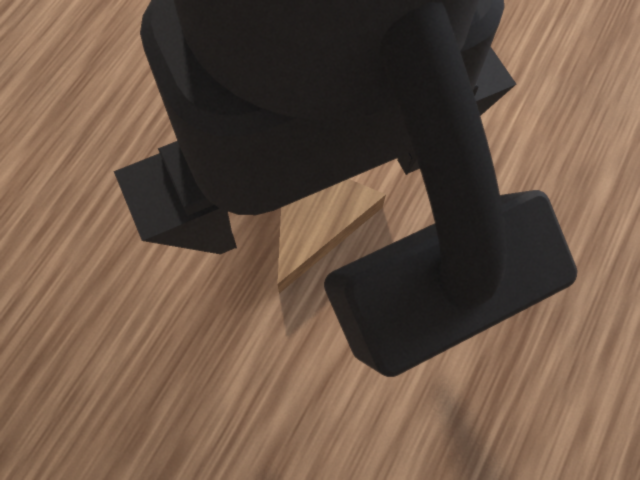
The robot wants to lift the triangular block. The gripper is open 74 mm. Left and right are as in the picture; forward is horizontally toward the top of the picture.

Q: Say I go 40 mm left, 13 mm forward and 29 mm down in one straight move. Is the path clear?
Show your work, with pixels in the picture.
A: Path of the gripper's tip: (319, 202) to (229, 203)
Height above the table: 58 mm to 30 mm
Nothing is in the way.
Answer: Yes.
